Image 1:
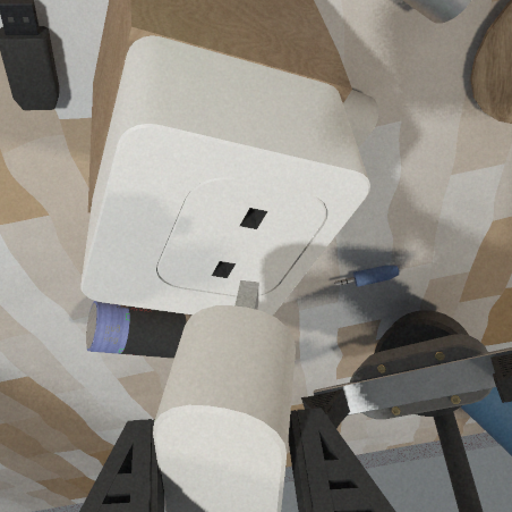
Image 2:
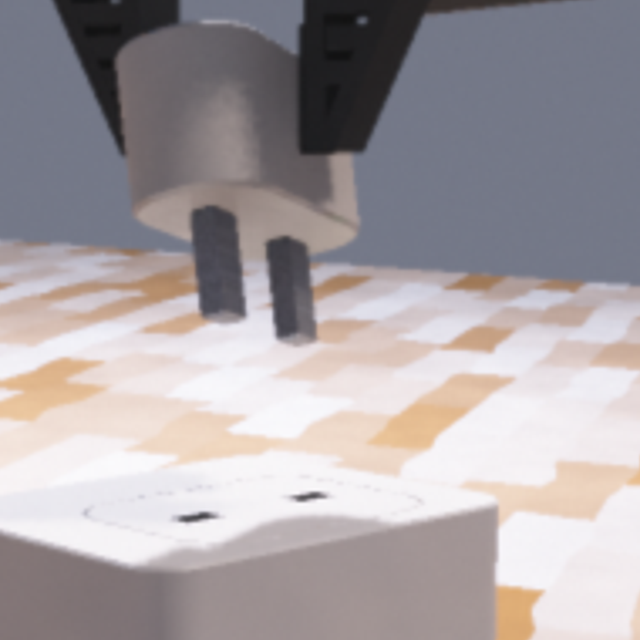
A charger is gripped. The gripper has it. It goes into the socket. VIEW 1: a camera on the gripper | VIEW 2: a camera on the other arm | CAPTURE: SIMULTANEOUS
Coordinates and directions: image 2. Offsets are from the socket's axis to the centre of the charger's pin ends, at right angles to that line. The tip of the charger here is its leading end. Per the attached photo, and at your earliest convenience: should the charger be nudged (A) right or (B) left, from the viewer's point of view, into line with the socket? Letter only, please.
B

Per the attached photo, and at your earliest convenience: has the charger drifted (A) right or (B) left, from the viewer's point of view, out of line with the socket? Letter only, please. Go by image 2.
A

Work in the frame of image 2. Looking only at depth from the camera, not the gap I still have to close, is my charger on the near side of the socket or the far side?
It's on the far side.

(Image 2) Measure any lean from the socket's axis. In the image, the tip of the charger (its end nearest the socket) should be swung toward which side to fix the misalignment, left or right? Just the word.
left

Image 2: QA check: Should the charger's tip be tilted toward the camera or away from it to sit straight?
The tip should be tilted 18° away from the camera.
